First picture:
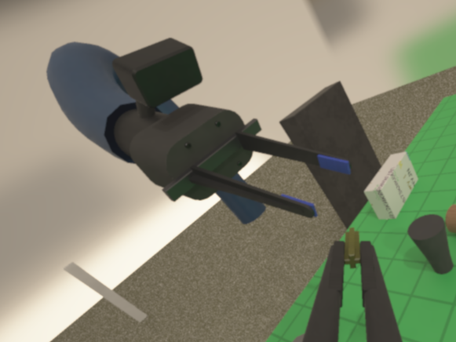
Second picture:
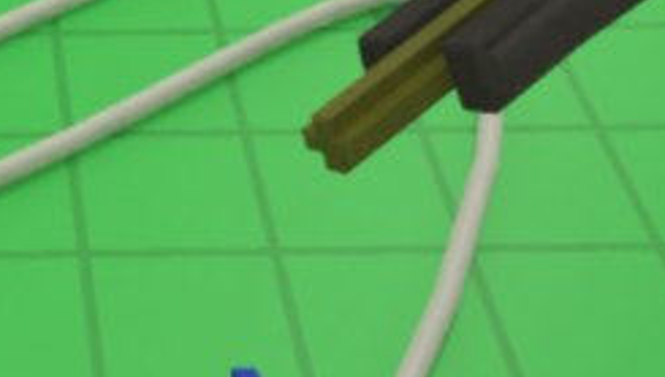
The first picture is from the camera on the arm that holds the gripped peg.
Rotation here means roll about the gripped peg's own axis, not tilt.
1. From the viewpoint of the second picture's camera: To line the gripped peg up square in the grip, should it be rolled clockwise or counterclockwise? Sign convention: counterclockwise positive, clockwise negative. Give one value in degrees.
6
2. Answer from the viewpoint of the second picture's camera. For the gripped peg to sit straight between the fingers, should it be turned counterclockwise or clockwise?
Counterclockwise
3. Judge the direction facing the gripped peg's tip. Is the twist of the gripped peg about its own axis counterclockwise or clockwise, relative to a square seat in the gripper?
Clockwise
